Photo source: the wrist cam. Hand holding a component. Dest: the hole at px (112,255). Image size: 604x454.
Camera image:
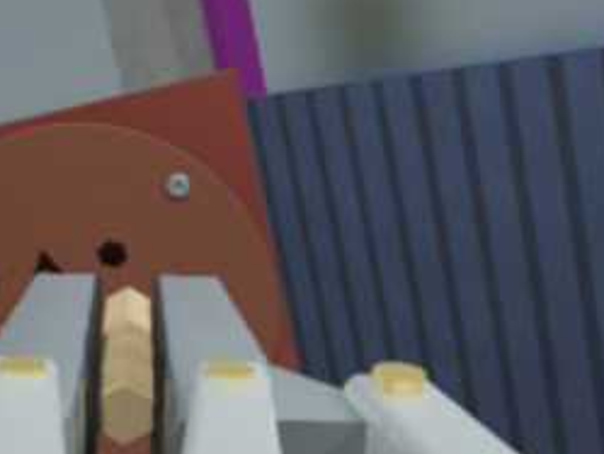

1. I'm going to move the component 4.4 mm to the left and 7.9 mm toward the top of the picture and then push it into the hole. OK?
No. That move goes the wrong way. Roll the component 14 degrees anticlockwise, as seen from its rear end. Move the component 4.4 mm to the left and 7.9 mm toward the bottom of the picture. Then guide it straight in.
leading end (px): x=128, y=309
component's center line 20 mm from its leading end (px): x=126, y=348
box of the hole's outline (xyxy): [96, 240, 127, 270]
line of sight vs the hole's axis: 13 degrees
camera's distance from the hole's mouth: 22.7 cm
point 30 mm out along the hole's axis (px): x=109, y=285
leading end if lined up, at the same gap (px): x=102, y=353
